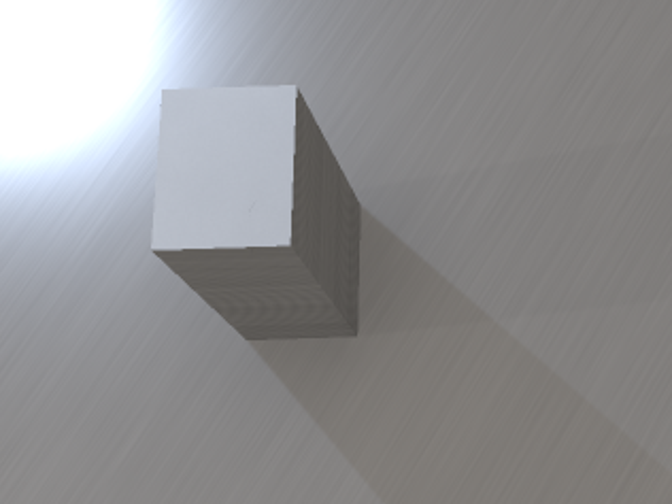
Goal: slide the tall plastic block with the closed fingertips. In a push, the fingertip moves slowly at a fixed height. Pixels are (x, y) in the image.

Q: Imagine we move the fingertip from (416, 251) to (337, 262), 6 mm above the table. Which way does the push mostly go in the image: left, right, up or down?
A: left

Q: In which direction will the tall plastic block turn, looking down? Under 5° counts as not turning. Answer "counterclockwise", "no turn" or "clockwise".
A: no turn
